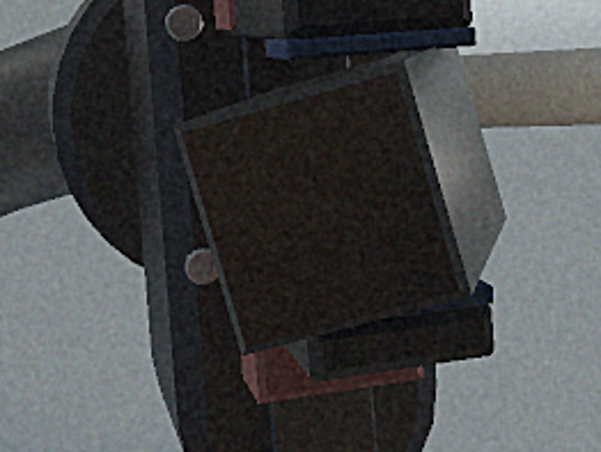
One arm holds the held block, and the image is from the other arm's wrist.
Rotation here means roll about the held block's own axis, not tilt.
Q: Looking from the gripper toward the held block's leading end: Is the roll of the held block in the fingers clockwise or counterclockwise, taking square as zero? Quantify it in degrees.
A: 12.2° clockwise
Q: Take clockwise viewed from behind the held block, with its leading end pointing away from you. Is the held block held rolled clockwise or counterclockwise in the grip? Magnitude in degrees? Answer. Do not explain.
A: 12.2° clockwise
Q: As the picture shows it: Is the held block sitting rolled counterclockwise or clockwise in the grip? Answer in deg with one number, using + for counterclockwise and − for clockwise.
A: 12.2
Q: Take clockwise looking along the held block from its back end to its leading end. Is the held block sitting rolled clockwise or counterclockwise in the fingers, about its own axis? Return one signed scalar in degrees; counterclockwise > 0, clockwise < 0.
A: -12.2
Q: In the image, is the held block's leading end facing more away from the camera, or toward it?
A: Toward
